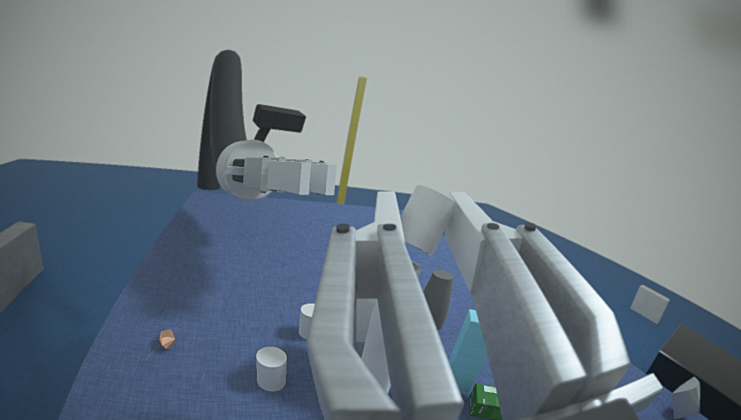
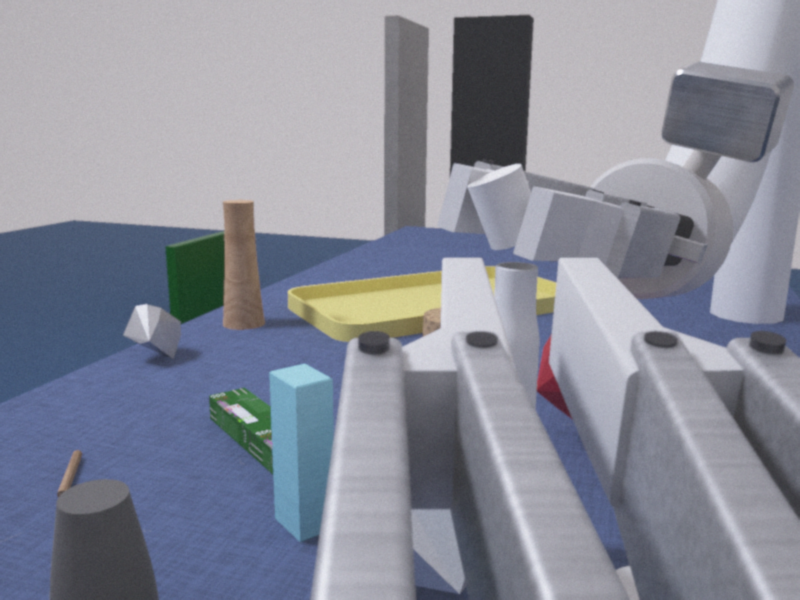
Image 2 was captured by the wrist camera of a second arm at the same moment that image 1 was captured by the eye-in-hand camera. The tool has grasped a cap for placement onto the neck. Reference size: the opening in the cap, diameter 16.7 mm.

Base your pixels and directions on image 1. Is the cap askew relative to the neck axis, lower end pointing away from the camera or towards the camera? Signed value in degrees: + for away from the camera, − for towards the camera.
-19

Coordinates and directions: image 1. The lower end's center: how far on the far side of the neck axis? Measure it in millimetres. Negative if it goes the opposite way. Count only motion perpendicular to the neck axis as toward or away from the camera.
-0.7

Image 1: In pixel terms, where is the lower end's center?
(411, 245)

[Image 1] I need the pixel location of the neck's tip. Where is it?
(404, 264)

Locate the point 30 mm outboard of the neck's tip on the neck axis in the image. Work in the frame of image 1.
(419, 200)

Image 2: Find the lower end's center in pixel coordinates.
(517, 238)

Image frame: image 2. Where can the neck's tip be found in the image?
(516, 266)

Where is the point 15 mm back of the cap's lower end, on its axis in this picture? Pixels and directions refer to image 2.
(503, 200)

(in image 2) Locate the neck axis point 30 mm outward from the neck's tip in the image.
(521, 183)

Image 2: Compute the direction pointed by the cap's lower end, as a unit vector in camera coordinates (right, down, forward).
[0.38, 0.89, 0.25]

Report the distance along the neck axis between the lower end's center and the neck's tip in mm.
9.9 mm

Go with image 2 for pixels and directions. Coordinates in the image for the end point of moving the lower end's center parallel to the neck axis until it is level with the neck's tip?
(516, 265)

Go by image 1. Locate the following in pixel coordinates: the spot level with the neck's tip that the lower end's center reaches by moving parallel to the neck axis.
(406, 265)
